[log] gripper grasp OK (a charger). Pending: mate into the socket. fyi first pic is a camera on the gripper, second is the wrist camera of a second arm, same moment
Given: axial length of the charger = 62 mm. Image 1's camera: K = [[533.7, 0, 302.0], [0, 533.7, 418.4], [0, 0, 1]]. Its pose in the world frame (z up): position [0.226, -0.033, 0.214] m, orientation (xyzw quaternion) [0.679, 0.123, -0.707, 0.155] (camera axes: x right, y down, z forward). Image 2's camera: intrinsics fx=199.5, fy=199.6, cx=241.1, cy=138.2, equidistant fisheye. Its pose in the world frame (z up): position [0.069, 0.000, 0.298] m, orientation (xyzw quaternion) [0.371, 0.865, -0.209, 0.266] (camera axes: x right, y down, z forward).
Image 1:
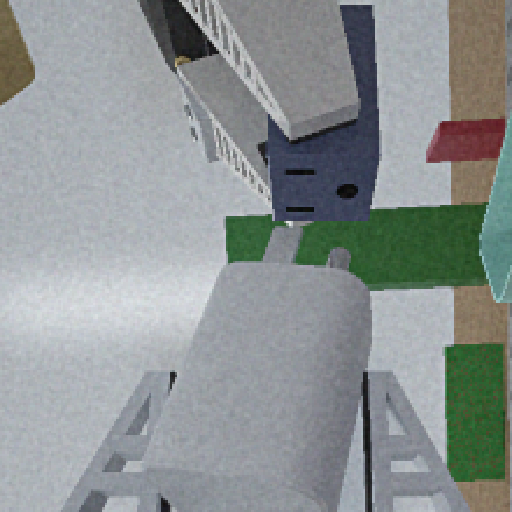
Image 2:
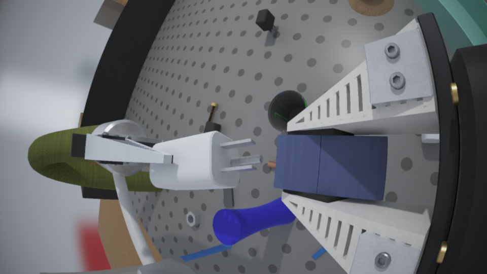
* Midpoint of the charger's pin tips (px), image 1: (315, 252)
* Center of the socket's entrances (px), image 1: (322, 191)
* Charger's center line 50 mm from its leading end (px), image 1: (257, 447)
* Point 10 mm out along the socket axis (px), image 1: (322, 228)
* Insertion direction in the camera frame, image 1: [0.00, -0.96, 0.29]
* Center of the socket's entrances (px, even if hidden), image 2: (287, 161)
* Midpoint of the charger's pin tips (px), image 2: (258, 156)
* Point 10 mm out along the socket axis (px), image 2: (268, 159)
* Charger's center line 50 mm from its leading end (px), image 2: (180, 166)
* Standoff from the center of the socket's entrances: 15.4 mm
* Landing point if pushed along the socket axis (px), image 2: (286, 158)
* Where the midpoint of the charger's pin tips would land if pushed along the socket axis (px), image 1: (315, 195)

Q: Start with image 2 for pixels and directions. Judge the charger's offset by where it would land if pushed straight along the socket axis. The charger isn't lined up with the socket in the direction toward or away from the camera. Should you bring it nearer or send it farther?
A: Farther

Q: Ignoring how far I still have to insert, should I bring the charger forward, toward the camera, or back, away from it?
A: I should bring it back.

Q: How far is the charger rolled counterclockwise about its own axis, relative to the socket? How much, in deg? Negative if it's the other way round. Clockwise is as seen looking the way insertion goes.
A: 9.2

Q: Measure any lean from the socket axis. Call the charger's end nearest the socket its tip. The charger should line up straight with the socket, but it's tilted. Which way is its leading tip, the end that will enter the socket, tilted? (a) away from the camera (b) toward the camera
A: a

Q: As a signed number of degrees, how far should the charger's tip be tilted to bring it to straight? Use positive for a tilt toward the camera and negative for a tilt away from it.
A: +13.0°

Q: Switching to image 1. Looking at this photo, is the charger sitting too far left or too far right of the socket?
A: It's sitting too far left.

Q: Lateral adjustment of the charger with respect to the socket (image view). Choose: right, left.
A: Right
